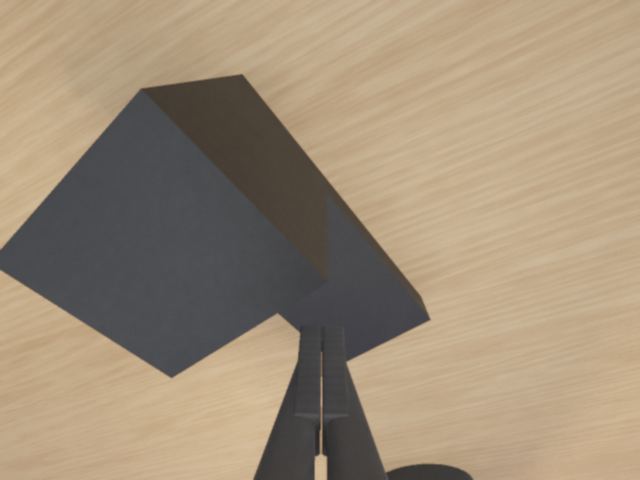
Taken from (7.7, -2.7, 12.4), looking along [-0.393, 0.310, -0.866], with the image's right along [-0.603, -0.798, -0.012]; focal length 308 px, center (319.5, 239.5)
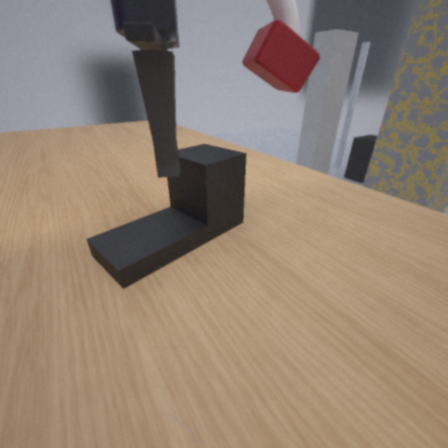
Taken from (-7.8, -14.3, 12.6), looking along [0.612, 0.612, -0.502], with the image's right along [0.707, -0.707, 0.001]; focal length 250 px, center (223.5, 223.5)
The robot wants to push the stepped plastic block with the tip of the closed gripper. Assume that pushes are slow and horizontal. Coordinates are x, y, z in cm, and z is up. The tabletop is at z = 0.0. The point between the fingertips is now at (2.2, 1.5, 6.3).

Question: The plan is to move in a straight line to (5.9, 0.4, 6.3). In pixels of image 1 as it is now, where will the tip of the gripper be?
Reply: (264, 233)

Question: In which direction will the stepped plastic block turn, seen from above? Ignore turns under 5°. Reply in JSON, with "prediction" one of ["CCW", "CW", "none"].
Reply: {"prediction": "CCW"}

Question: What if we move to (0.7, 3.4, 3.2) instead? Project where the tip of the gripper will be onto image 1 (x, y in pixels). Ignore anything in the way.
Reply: (308, 323)

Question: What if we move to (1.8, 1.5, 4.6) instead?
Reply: (328, 311)
